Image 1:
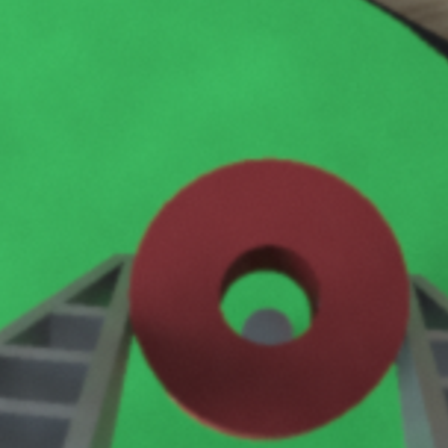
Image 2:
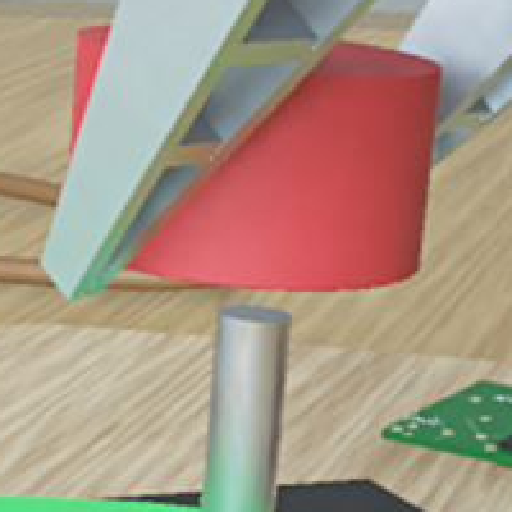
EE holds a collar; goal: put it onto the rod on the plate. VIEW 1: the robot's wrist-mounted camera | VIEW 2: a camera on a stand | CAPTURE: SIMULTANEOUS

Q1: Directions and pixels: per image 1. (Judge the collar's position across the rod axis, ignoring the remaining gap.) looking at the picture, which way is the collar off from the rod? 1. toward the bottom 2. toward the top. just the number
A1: 2
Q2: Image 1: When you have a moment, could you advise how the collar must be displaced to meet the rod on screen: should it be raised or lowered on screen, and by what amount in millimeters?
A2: Lowered, 1.7 mm
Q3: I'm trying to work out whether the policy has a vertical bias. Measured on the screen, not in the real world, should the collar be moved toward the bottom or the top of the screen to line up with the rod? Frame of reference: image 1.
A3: Bottom
